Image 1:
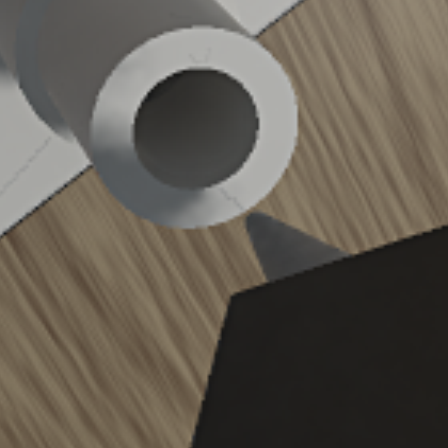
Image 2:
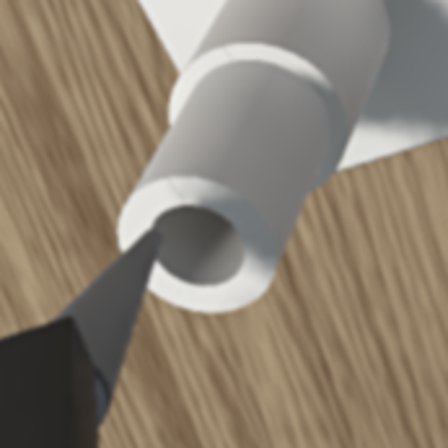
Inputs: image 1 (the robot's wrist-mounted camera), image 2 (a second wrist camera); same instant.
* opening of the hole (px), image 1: (196, 129)
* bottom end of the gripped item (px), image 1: (256, 222)
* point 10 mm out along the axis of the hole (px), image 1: (227, 168)
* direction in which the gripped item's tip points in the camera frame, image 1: [-0.39, -0.34, 0.86]
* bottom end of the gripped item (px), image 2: (153, 236)
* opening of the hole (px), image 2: (196, 246)
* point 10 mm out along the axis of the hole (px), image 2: (168, 302)
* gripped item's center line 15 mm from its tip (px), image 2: (98, 324)
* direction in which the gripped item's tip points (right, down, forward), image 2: [0.42, -0.61, 0.68]
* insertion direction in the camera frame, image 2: [0.38, -0.61, 0.69]
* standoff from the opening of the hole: 7.5 mm
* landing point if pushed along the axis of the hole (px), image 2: (175, 196)
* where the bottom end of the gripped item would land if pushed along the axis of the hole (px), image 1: (231, 191)
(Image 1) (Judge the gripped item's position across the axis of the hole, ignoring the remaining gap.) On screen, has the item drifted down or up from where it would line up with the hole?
Down
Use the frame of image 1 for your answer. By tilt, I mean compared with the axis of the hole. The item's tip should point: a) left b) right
b
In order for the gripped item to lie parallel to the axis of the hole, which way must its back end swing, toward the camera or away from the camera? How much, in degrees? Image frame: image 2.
toward, 1°
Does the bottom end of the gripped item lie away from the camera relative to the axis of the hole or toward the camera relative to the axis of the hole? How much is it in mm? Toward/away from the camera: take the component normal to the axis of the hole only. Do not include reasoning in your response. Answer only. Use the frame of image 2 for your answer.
toward, 4.8 mm
